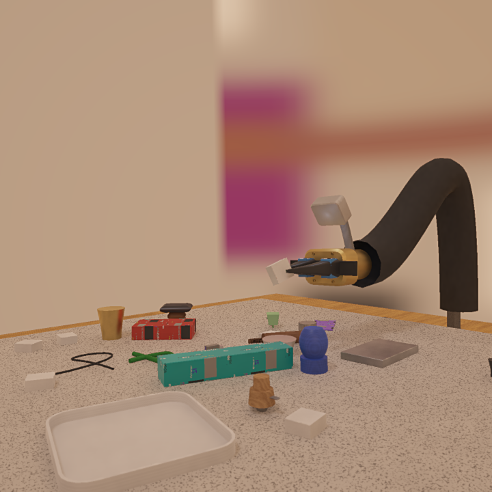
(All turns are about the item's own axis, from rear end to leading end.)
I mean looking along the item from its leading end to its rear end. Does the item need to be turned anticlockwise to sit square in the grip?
No
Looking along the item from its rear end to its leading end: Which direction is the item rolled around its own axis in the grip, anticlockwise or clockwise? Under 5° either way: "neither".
Clockwise
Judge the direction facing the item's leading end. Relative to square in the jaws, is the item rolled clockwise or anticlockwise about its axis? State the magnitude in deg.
Anticlockwise, 16.6°
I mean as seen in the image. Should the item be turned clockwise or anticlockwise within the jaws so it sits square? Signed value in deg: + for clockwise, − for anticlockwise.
+16.6
